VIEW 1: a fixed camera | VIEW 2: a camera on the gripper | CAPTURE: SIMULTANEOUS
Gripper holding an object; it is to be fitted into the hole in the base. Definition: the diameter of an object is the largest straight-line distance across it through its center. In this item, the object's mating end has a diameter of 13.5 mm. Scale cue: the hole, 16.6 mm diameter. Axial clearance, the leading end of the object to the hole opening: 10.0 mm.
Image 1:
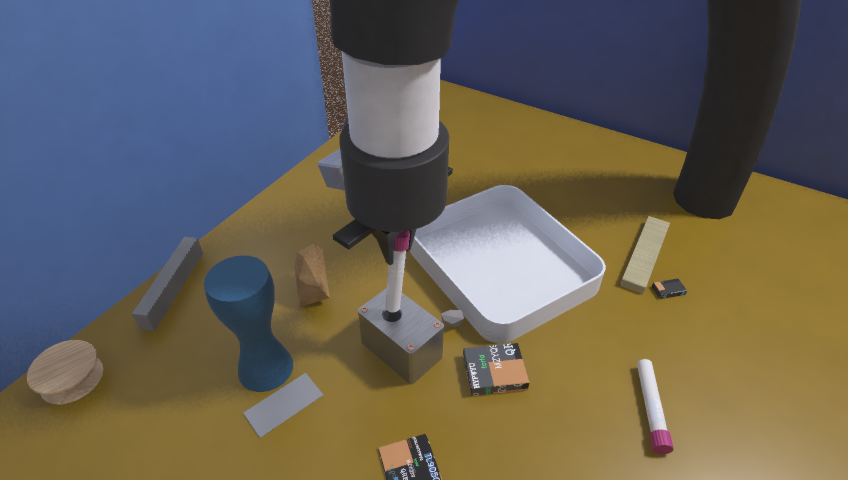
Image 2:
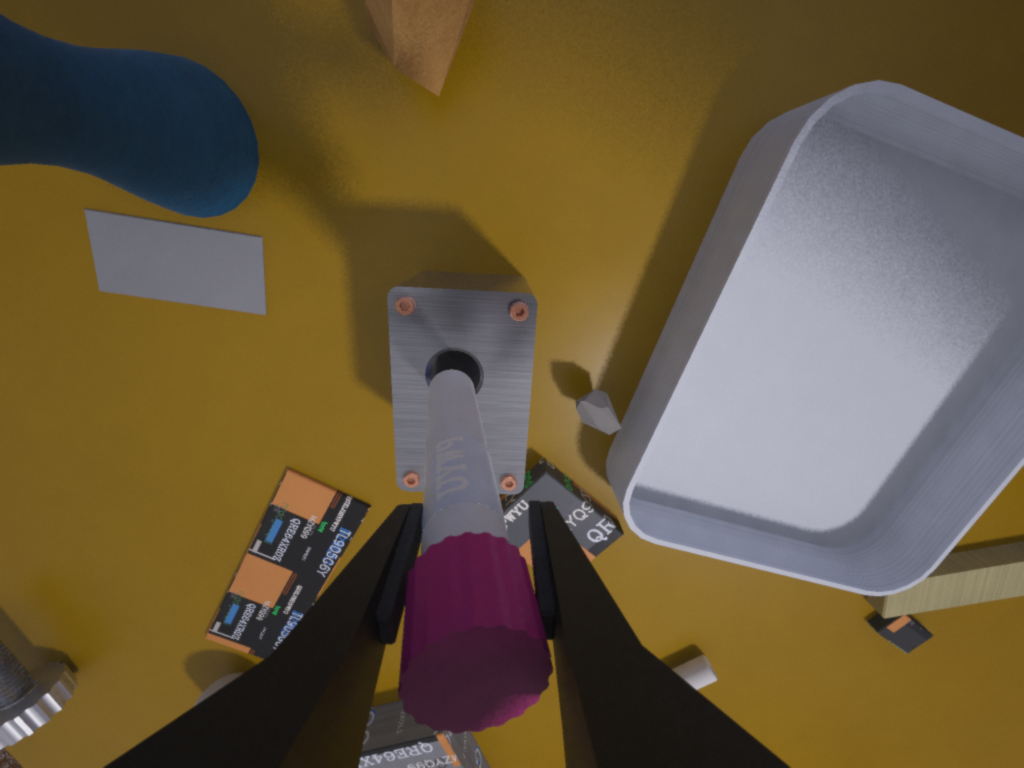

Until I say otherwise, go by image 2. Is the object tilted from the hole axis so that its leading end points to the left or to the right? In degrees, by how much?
left, 8°

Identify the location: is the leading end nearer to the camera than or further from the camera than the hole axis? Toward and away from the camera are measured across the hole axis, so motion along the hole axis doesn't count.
further
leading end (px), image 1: (392, 307)
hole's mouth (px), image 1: (392, 314)
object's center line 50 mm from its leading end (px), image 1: (396, 266)
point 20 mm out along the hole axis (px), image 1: (391, 300)
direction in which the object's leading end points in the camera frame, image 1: [-0.10, 0.79, 0.60]
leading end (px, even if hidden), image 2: (451, 389)
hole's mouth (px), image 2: (454, 376)
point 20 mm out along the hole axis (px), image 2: (447, 399)
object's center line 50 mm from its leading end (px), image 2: (460, 484)
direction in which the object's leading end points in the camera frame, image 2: [-0.17, -0.35, 0.92]
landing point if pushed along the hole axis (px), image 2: (454, 378)
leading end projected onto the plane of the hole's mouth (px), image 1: (392, 314)

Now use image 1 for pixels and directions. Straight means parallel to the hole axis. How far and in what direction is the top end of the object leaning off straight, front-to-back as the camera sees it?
6° away from the camera

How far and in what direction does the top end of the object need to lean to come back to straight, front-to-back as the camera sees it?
6° toward the camera

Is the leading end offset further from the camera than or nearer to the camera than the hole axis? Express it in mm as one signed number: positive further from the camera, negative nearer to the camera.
-1

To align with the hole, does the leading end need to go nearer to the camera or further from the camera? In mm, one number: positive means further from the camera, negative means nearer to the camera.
1
